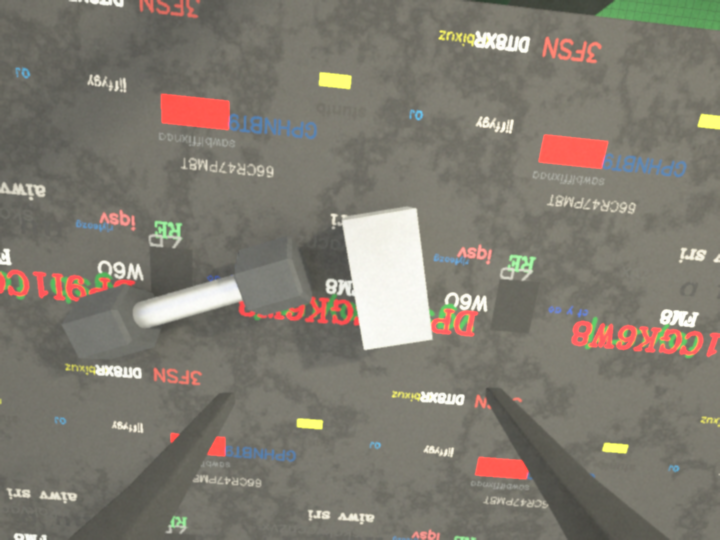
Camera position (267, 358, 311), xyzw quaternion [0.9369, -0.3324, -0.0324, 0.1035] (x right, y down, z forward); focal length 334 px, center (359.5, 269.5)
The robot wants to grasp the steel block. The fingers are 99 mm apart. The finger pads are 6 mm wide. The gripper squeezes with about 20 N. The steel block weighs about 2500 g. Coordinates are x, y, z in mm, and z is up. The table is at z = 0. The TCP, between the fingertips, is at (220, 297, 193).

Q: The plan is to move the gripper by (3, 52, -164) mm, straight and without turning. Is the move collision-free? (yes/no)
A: no

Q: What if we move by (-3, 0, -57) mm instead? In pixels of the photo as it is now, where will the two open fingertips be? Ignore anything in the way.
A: (267, 340) and (443, 337)

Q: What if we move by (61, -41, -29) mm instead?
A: (408, 349) and (615, 345)

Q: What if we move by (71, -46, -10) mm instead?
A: (443, 363) and (677, 359)

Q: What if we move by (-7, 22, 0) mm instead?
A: (183, 368) and (439, 364)
